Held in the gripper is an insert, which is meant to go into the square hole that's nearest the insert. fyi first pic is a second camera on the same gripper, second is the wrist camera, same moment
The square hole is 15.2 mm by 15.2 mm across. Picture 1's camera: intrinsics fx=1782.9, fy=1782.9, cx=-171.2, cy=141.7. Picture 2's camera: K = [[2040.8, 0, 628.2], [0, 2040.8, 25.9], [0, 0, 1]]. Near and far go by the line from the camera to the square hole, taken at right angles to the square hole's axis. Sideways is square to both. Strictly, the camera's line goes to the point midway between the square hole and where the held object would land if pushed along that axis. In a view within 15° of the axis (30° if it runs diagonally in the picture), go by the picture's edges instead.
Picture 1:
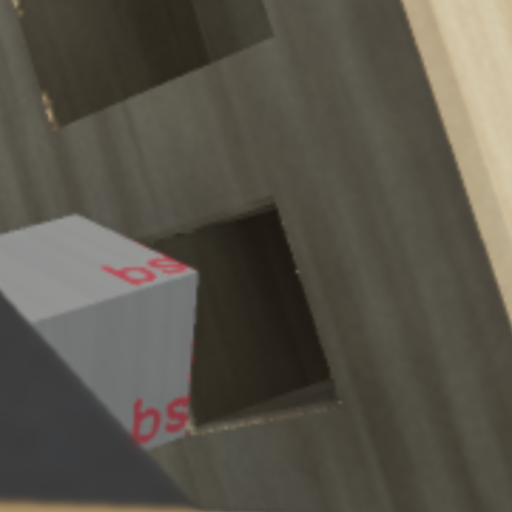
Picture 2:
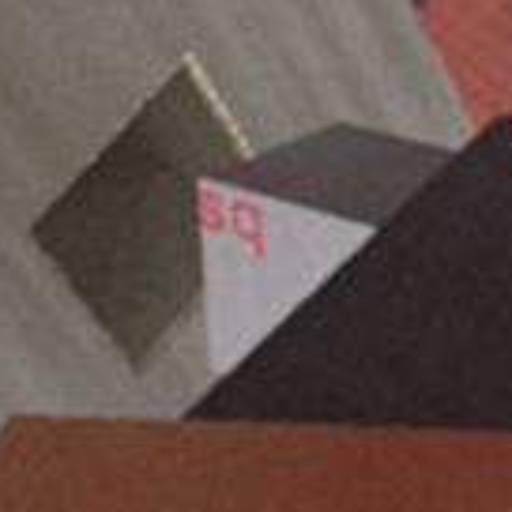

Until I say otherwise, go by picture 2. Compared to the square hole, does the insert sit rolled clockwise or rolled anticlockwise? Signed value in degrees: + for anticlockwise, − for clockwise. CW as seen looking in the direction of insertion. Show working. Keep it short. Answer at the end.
Across its tip, its midline runs from (266, 154) to (275, 323)
Matched to the square hole, that would run from (232, 180) to (307, 295)
So it's rolled about 31° clockwise
Answer: -31
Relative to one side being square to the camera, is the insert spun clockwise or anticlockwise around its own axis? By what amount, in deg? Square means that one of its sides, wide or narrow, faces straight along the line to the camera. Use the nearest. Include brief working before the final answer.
Across its tip, its midline runs from (266, 154) to (275, 323)
Square to the camera, that would run from (299, 153) to (242, 327)
So it's rolled about 30° anticlockwise
Answer: anticlockwise, 30°
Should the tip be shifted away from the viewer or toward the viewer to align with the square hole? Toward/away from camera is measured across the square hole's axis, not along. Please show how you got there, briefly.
Picture 2: tip at (271, 239), square hole at (164, 218)
Picture 1: tip at (135, 320), square hole at (229, 320)
Let g be the gap along the axis, d the offset away from picture 2's camera, and s the offset downward in picture 2
s ≈ -1.4 mm
In picture 2 it looks 7.1 mm out along the axis: 0.7 g + 0.71 d = 7.1
In picture 1 it looks -2.1 mm across the axis (down is positive): -0.92 d - 0.38 s = -2.1
Solving: g = 7.2 mm, d = 2.9 mm
Answer: toward
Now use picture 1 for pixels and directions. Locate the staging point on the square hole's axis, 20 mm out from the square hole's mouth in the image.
(40, 380)
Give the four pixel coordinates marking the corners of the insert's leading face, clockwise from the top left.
(86, 221), (197, 274), (186, 423), (79, 362)
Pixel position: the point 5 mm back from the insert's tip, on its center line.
(85, 336)
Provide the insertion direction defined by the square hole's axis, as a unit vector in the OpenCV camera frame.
[0.80, -0.16, 0.57]
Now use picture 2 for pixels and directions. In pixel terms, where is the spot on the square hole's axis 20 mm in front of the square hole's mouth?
(374, 305)
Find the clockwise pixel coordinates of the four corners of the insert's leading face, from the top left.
(198, 181), (329, 129), (336, 292), (210, 355)
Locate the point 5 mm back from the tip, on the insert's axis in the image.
(325, 256)
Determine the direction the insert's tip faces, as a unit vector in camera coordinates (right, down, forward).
[-0.82, -0.16, 0.55]
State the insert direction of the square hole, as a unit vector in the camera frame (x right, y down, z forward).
[-0.79, -0.22, 0.57]
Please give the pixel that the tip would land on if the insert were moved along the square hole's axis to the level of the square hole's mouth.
(199, 211)
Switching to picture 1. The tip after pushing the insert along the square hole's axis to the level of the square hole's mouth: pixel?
(199, 301)
